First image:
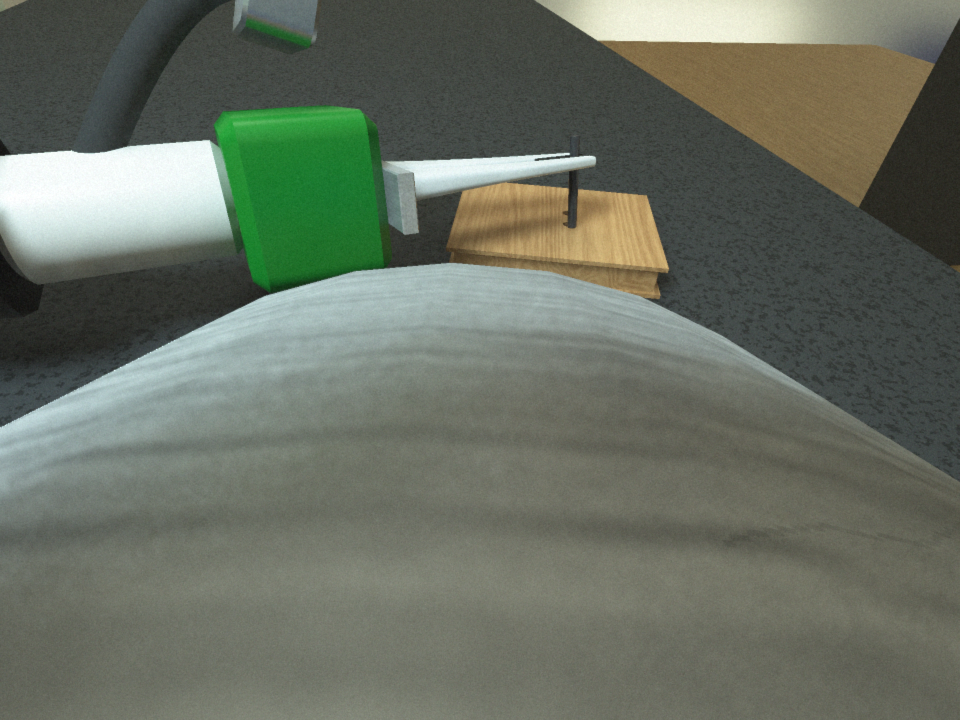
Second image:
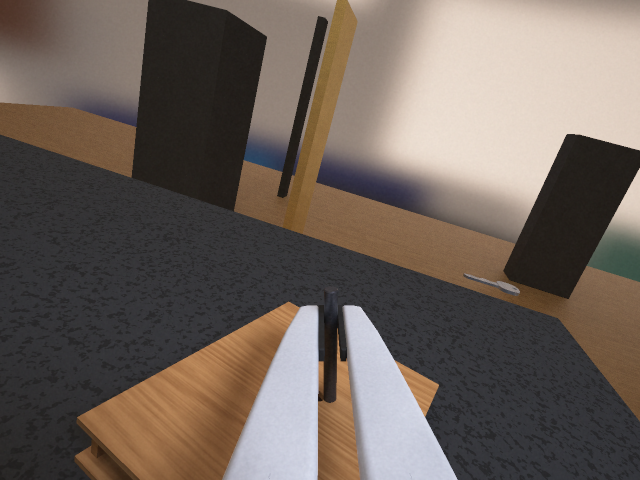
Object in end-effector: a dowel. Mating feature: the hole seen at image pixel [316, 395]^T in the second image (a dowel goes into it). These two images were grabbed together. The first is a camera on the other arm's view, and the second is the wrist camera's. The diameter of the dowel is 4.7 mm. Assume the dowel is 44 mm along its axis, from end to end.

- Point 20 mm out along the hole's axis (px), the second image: [331, 350]
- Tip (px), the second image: [329, 398]
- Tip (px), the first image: [571, 227]
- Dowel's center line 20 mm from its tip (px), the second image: [330, 351]
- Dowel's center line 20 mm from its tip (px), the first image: [573, 187]
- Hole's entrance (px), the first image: [568, 224]

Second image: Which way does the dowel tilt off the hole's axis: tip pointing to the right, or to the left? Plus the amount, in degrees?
14.5° right

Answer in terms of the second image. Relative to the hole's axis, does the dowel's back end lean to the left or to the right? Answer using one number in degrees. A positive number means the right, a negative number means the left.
-14.5
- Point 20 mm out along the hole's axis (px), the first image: [574, 187]
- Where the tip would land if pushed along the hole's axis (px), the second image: [329, 400]
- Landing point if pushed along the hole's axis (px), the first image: [571, 228]
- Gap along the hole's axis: 1 mm

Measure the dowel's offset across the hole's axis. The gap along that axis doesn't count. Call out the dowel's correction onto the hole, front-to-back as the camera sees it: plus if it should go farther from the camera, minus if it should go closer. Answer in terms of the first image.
+4 mm
